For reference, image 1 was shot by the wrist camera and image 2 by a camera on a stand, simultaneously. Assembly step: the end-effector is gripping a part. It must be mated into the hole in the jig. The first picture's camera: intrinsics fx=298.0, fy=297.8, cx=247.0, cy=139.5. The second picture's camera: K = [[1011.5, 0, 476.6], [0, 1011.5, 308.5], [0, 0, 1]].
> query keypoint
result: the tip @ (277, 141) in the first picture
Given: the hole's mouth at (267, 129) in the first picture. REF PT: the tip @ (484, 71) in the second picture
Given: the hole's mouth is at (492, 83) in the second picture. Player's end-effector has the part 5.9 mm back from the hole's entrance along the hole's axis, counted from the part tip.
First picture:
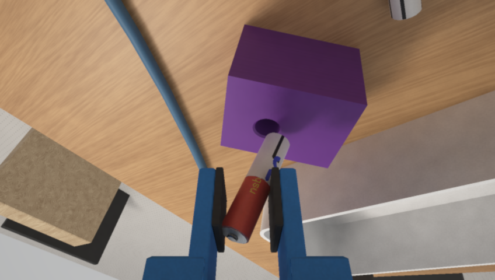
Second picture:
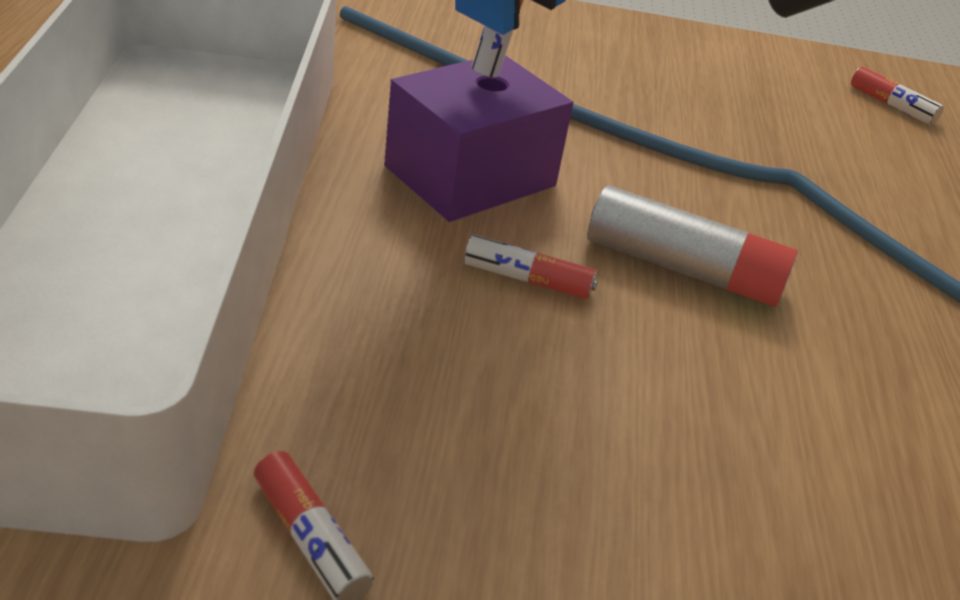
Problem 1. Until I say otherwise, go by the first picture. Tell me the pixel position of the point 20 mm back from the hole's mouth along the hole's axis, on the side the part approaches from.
(261, 167)
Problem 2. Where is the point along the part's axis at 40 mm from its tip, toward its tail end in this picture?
(238, 225)
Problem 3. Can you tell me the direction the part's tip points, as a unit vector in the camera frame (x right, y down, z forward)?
[0.39, -0.69, 0.61]
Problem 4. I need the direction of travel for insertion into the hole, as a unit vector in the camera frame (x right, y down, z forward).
[0.16, -0.76, 0.63]
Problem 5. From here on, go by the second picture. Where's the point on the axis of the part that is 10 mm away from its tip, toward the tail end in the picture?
(493, 45)
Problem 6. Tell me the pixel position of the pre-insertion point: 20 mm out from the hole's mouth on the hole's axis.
(500, 32)
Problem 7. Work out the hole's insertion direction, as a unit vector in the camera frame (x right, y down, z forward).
[-0.13, 0.76, 0.64]
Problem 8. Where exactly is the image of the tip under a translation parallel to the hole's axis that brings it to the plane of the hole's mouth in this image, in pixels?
(482, 86)
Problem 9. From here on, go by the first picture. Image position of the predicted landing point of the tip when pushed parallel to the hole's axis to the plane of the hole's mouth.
(279, 130)
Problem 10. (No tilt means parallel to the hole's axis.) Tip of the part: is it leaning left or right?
Right.
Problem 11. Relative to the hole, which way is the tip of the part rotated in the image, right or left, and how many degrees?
Right, 13.8 degrees
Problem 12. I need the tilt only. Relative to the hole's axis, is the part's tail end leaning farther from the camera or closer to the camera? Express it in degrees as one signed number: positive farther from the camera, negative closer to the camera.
-0.6
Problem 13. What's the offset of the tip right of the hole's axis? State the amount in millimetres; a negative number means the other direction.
5.2
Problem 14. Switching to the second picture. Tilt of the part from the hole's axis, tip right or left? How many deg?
left, 9.6°
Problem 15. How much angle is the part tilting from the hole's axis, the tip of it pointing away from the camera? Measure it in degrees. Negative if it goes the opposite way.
-10.0
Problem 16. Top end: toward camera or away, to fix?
toward
